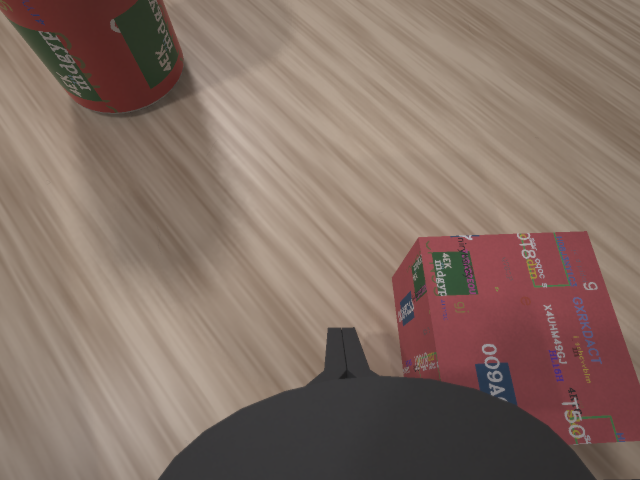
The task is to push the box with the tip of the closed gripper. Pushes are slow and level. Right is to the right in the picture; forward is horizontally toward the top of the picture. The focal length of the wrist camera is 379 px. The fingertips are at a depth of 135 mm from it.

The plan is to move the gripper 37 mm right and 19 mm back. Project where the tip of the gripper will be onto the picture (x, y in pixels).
[451, 402]

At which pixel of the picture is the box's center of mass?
[493, 339]

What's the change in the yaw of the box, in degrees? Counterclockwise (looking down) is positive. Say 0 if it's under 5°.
25

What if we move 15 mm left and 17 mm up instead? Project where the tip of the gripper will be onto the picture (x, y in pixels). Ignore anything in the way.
[296, 338]
